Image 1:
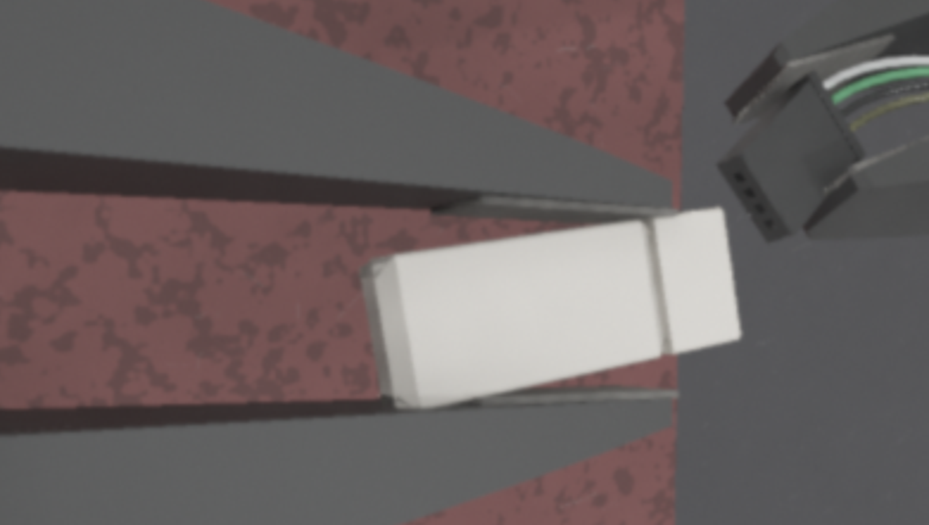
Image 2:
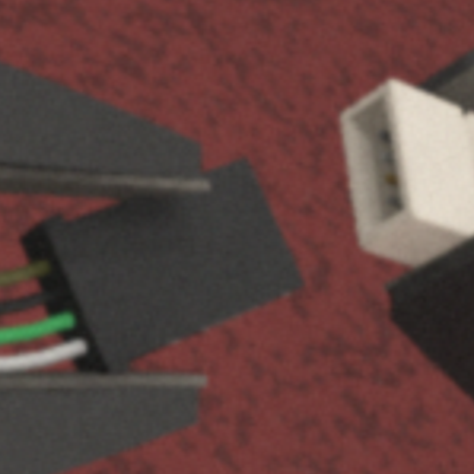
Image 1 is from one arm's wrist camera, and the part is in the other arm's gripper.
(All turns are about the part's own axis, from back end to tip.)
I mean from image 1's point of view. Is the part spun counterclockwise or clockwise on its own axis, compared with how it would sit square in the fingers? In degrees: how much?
16° clockwise
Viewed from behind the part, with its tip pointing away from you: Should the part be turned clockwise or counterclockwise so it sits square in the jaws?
clockwise
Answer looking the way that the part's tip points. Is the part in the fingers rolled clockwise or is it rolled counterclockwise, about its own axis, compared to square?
counterclockwise
